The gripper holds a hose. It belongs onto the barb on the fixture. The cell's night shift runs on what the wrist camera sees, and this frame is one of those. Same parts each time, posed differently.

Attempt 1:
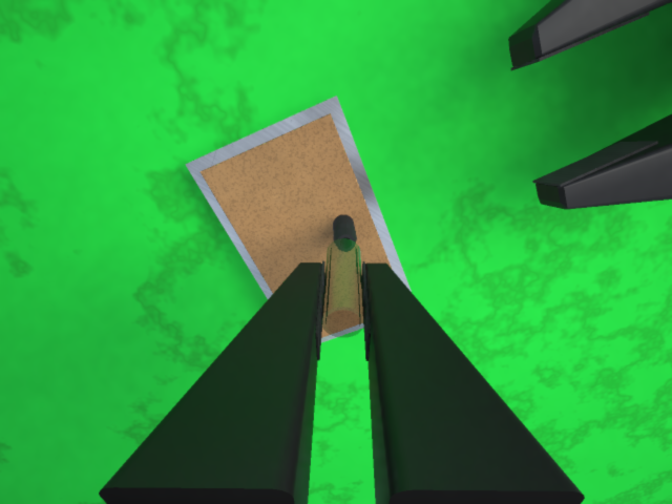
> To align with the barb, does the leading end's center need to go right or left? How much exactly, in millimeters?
Right, 1.3 mm
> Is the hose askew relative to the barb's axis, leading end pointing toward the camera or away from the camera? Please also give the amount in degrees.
Toward, 9 deg
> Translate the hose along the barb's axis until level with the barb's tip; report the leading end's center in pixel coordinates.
(342, 241)
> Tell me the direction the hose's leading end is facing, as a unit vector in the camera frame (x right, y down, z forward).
[0.00, -0.56, 0.83]

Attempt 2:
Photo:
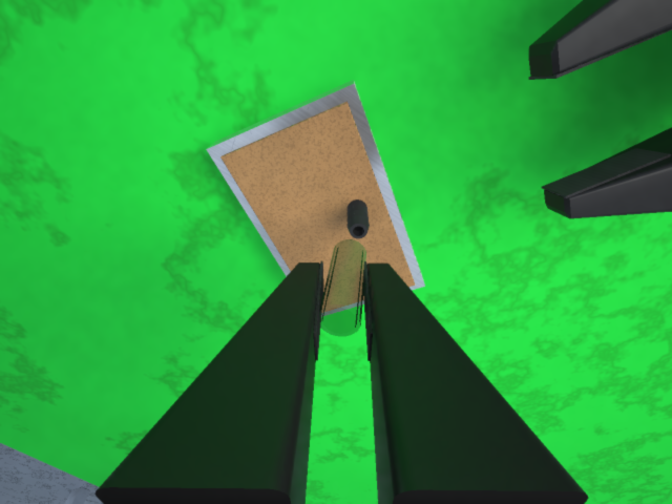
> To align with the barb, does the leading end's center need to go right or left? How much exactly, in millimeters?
Right, 4.2 mm
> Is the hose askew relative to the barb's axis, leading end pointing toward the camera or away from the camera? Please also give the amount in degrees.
Away, 1 deg
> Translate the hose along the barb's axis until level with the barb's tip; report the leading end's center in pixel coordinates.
(349, 228)
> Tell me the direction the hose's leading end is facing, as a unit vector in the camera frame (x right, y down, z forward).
[0.10, -0.53, 0.84]

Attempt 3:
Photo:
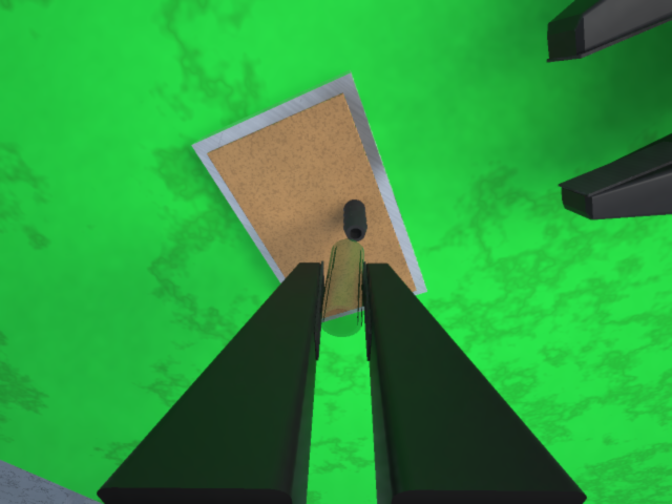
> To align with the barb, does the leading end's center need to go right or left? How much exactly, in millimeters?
Right, 3.5 mm
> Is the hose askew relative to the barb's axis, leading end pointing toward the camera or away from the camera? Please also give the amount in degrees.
0 deg
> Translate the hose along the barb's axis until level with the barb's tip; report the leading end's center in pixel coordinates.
(347, 240)
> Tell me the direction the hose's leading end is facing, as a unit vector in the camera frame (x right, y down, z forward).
[0.07, -0.55, 0.83]

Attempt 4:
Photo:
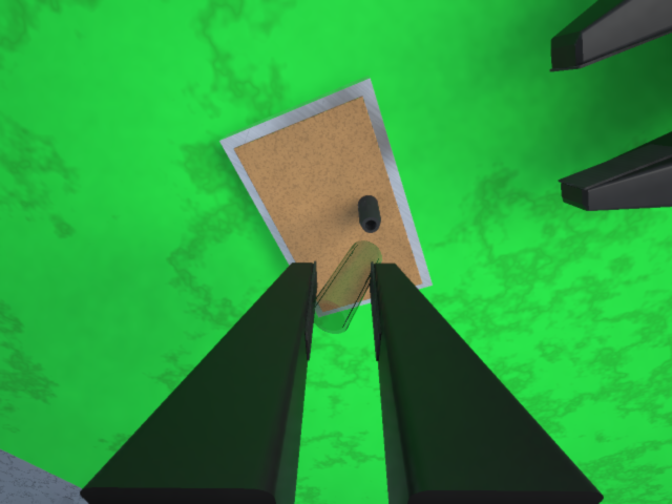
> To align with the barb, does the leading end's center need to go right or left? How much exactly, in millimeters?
Right, 3.5 mm
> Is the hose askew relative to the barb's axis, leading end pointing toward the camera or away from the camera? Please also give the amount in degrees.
Away, 3 deg
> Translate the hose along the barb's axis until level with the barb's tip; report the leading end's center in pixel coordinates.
(363, 228)
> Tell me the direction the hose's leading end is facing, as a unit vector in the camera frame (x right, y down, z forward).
[0.35, -0.49, 0.80]

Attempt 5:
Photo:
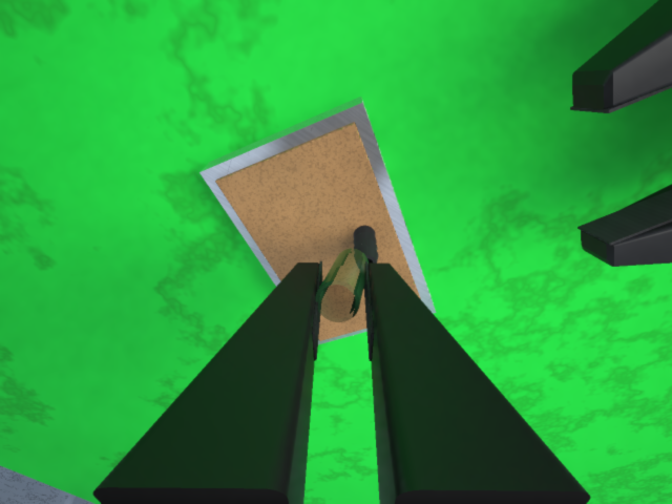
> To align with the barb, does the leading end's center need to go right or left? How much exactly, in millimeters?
Right, 6.1 mm
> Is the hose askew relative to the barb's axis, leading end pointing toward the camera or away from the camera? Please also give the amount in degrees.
Away, 20 deg
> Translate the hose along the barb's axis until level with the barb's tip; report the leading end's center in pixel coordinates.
(352, 260)
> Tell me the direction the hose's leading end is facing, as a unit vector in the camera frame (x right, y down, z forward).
[0.14, -0.25, 0.96]

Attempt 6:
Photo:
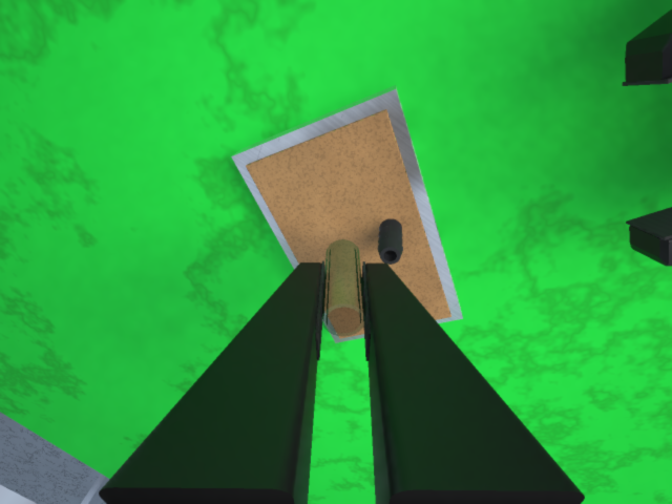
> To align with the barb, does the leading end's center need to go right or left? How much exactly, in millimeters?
Right, 19.3 mm
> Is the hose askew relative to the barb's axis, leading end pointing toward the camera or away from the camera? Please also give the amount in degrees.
Away, 1 deg
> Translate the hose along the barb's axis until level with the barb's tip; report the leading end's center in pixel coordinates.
(343, 252)
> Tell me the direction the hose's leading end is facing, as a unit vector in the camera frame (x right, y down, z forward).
[-0.01, -0.53, 0.85]

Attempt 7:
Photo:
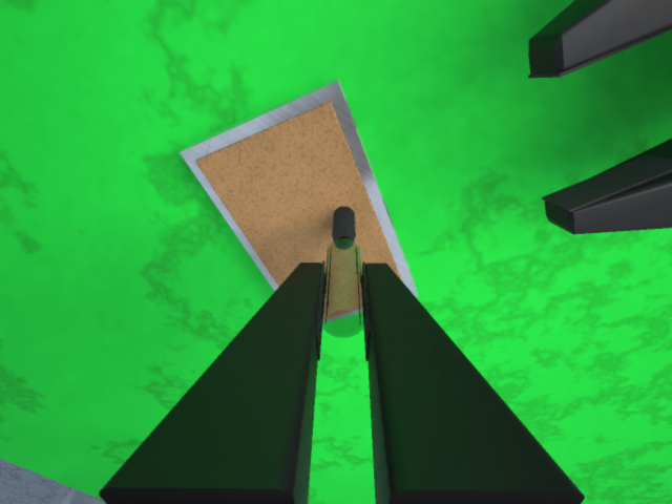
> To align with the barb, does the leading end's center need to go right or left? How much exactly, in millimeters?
0.0 mm
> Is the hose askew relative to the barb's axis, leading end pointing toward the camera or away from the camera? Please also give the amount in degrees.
0 deg
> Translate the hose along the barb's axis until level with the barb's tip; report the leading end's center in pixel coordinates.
(343, 241)
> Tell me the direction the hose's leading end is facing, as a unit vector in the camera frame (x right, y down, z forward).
[0.00, -0.56, 0.83]

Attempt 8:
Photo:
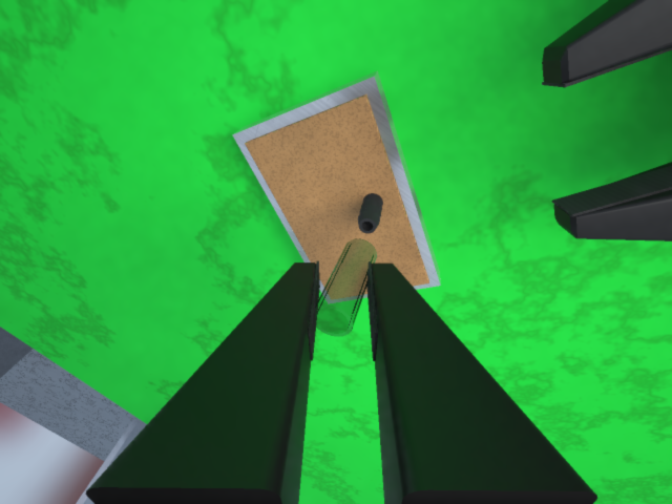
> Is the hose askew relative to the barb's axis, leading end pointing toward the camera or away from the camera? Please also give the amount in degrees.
Away, 1 deg
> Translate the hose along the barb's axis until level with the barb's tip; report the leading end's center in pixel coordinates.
(367, 222)
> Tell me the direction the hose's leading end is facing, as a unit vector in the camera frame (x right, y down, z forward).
[0.27, -0.55, 0.79]
